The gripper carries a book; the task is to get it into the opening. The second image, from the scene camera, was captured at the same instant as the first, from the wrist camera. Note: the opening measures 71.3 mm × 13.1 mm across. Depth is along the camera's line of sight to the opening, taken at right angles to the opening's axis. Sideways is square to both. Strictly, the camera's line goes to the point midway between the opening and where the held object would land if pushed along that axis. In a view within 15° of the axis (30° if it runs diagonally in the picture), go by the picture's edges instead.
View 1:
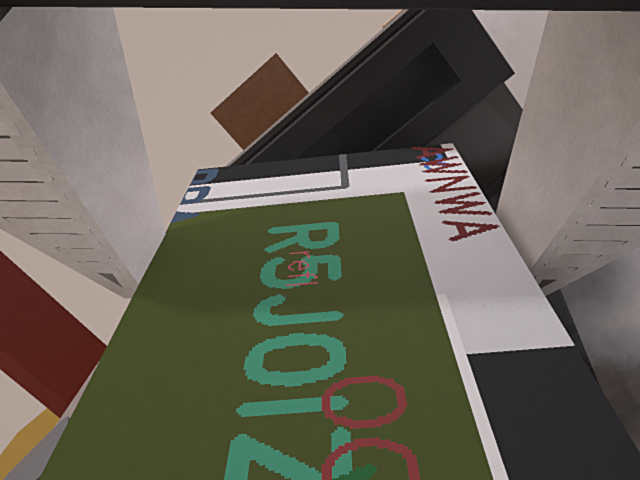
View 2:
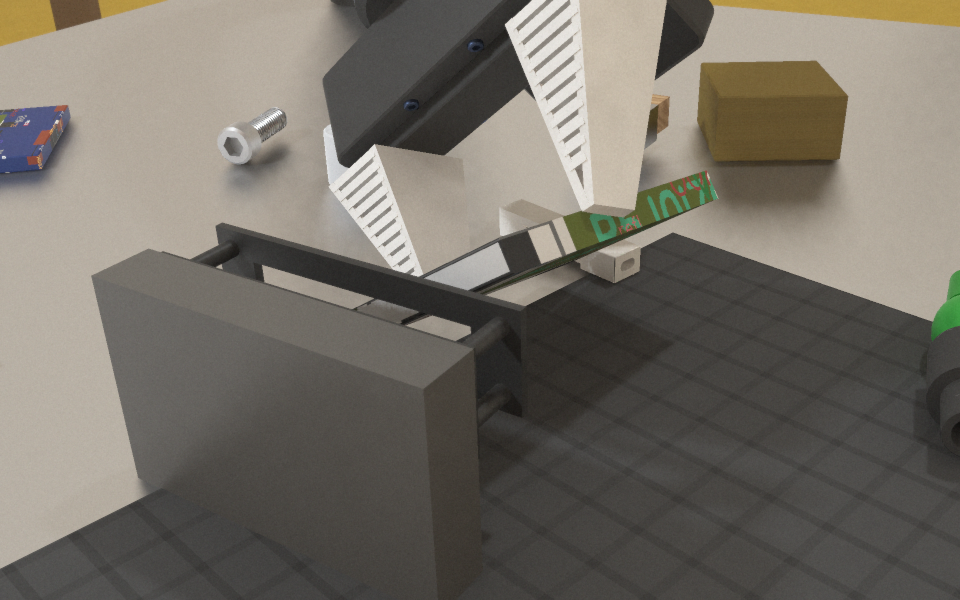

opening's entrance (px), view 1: [346, 145]
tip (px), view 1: [325, 172]
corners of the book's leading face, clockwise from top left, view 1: [198, 168], [452, 142], [451, 176], [205, 200]
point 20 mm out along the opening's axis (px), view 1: [350, 158]
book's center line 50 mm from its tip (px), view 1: [326, 278]
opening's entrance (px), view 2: [364, 310]
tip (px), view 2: [420, 295]
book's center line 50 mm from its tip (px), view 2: [534, 255]
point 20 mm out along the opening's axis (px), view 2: [410, 279]
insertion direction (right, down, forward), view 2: [-0.54, 0.41, -0.73]
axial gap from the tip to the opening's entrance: 13 mm
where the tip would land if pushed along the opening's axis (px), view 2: [389, 317]
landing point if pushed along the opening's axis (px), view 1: [324, 162]
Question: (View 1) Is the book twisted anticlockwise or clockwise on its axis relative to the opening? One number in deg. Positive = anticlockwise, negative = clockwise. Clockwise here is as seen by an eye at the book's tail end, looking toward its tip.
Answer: -33.8
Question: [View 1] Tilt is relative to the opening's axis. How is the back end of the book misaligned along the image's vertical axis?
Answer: Tilted down
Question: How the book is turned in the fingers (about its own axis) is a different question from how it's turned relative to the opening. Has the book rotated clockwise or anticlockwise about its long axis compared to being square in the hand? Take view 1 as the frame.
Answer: anticlockwise
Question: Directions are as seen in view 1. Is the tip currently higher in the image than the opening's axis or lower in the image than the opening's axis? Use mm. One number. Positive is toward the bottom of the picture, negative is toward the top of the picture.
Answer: 5
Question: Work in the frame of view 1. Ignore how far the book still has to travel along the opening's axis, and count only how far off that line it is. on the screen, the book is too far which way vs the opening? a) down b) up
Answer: a
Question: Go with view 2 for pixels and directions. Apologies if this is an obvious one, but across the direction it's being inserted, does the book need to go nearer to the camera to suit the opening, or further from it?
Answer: further
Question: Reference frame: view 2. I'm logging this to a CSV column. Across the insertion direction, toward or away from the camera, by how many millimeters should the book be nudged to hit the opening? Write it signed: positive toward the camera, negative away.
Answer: -6
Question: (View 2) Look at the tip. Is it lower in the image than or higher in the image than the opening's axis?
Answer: lower
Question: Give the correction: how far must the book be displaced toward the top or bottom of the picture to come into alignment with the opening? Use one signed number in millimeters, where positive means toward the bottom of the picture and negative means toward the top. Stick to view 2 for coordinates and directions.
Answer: -5 mm
